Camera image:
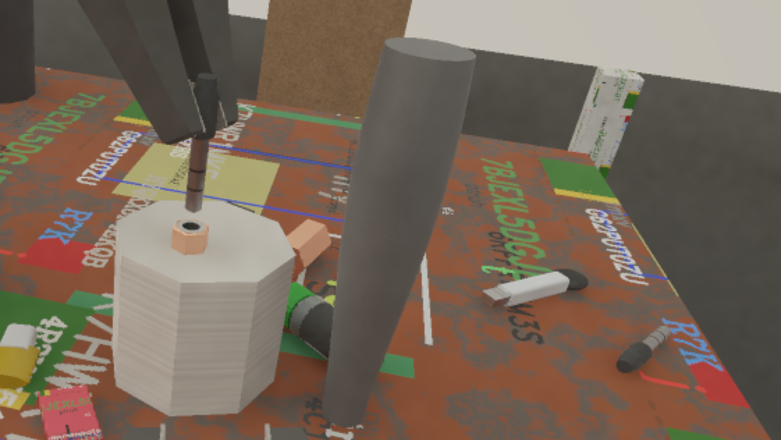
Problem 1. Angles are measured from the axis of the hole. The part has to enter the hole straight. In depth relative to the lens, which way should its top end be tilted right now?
Away from the lens
